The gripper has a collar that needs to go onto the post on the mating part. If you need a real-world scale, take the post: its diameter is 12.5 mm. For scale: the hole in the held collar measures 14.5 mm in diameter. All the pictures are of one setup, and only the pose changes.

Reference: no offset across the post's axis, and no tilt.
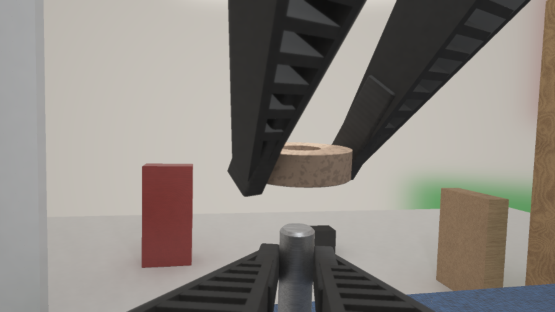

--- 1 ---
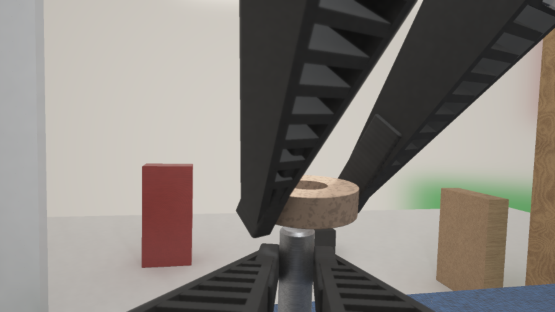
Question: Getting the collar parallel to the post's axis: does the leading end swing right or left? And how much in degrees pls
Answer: 0.0°
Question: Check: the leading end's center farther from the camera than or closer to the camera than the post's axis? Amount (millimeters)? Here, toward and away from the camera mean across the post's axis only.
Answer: 0.1 mm closer
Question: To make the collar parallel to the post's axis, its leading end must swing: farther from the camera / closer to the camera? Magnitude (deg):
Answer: 0.0°
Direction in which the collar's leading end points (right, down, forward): [-0.02, 0.99, 0.14]
